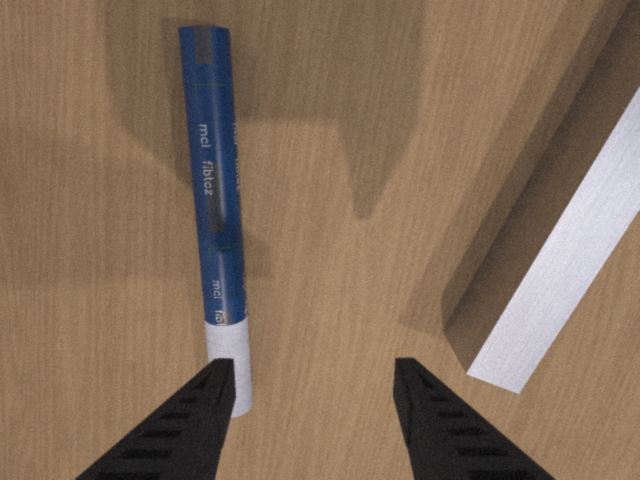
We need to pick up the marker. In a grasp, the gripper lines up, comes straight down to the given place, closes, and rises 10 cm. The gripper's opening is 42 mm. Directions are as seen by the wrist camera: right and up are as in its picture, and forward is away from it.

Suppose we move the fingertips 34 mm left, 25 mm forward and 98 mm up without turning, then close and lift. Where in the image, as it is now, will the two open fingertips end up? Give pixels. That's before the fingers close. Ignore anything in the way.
(142, 46) and (273, 47)

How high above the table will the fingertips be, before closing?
7 mm

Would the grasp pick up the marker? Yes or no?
Yes

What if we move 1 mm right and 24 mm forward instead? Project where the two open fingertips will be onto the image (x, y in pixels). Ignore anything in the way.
(253, 354) and (385, 354)

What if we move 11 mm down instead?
(235, 418) and (393, 417)
